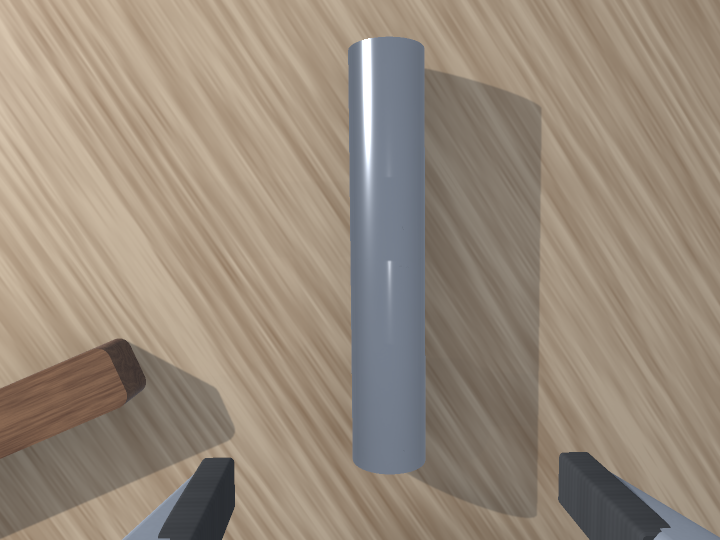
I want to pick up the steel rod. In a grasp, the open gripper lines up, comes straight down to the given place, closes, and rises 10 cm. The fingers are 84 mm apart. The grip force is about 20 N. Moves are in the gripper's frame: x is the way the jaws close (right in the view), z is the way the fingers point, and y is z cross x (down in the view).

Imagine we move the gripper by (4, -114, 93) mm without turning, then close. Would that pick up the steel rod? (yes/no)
no

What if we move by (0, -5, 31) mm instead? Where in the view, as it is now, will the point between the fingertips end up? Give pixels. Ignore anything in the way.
(387, 420)

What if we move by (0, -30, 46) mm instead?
(384, 335)

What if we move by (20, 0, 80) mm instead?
(427, 389)

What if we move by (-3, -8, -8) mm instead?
(387, 462)

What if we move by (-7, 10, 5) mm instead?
(370, 507)

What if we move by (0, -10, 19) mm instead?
(391, 418)

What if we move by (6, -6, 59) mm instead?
(398, 391)
